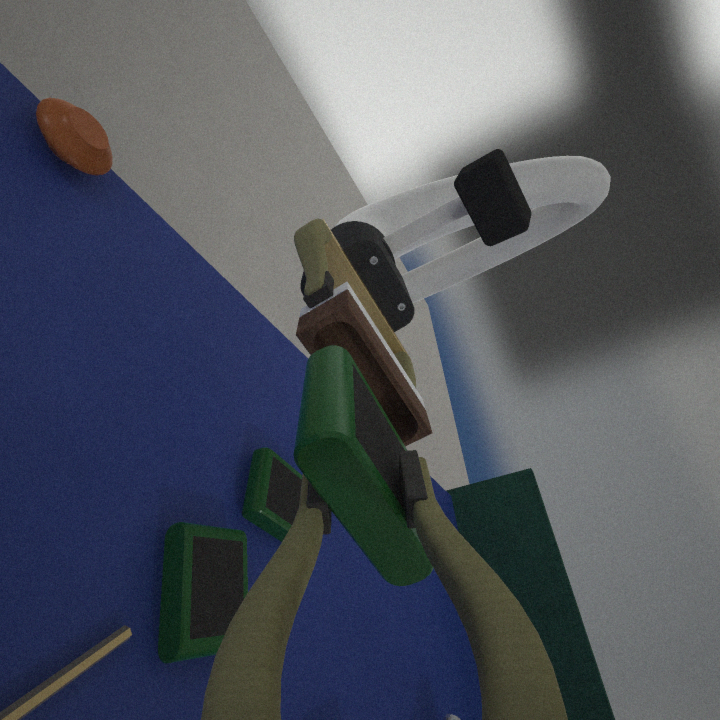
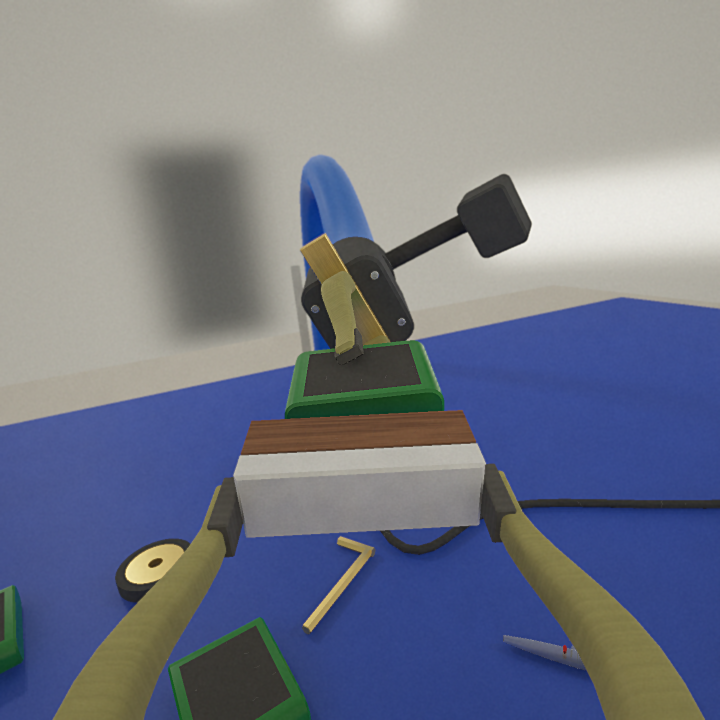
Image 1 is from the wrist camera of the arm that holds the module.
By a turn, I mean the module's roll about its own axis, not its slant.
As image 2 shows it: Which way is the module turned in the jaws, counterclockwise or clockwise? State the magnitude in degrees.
Clockwise, 24 degrees
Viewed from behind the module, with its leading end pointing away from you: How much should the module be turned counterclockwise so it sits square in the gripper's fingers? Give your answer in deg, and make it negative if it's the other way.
-24
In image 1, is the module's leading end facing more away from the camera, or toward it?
Away
